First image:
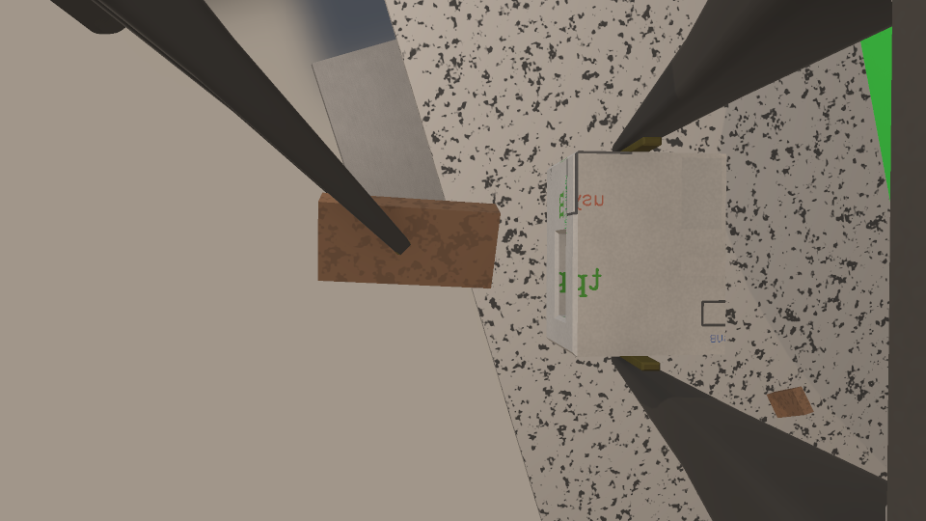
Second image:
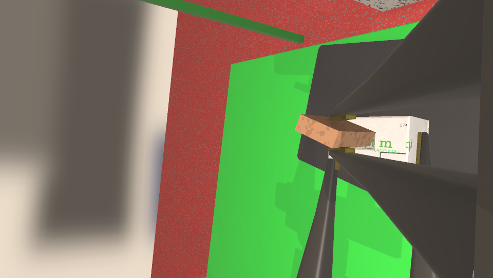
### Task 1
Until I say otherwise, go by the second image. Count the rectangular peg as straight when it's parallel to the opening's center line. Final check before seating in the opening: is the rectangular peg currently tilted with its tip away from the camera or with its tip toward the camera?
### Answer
It is tilted with its tip 3° away from the camera.
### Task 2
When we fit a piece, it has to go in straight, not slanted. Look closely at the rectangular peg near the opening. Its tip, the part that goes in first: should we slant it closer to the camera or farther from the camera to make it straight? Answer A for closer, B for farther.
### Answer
A
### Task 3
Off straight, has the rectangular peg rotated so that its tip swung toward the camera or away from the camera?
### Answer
Away from the camera
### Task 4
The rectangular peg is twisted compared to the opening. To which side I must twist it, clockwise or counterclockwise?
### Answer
Counterclockwise
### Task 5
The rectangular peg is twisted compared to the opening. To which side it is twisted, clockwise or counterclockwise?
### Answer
Clockwise
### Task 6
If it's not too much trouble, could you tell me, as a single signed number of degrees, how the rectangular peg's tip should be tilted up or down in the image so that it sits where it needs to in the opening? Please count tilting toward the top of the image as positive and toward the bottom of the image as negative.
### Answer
-2°
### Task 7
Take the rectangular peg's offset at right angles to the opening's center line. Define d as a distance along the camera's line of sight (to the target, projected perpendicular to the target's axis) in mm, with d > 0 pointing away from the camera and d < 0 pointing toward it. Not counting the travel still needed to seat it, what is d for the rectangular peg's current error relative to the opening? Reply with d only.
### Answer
-7.7
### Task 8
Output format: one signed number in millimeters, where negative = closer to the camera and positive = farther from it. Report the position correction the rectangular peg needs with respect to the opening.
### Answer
7.7
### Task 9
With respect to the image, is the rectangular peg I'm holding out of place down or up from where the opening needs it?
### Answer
up
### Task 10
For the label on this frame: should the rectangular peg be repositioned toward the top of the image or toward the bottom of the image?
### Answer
Bottom
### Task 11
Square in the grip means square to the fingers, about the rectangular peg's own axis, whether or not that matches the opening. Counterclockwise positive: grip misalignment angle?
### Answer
-22°
